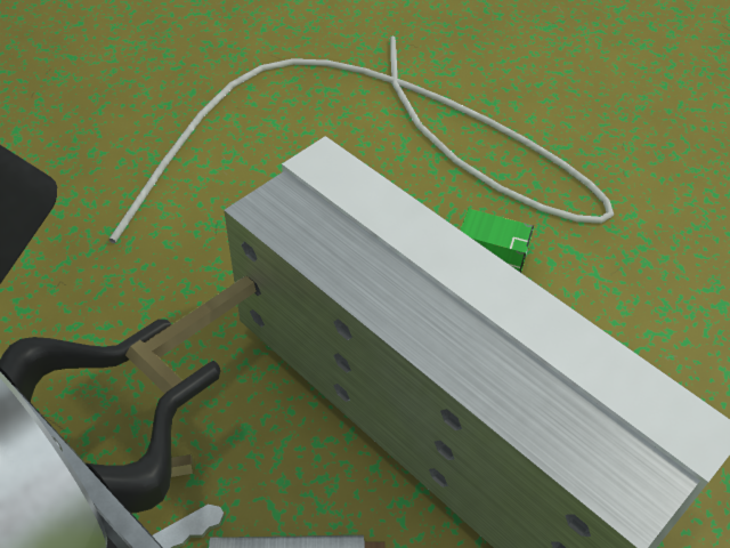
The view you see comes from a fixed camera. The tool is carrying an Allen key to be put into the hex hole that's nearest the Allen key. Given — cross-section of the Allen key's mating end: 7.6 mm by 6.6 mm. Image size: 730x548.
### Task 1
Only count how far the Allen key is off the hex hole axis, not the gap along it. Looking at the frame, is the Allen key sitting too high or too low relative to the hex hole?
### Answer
Too high

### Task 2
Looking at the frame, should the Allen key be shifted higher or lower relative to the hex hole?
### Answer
Lower

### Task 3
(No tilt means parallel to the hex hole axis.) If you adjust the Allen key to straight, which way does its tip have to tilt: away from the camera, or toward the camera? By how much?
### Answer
Toward the camera, 10 degrees

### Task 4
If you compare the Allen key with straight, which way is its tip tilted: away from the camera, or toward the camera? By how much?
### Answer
Away from the camera, 10 degrees
